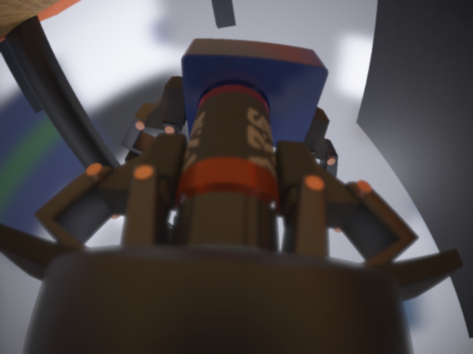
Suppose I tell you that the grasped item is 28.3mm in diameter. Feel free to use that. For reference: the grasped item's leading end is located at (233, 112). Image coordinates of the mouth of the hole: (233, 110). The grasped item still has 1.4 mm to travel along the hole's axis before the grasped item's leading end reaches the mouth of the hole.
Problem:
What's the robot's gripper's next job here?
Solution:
It's lined up and straight, so slide it straight in.
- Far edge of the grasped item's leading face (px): (232, 134)
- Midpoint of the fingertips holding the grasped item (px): (230, 154)
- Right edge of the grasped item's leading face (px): (263, 114)
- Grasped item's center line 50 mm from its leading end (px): (225, 231)
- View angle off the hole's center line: 36°
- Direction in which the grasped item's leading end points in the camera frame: [0.03, -0.80, 0.60]
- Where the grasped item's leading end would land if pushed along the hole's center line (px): (233, 110)
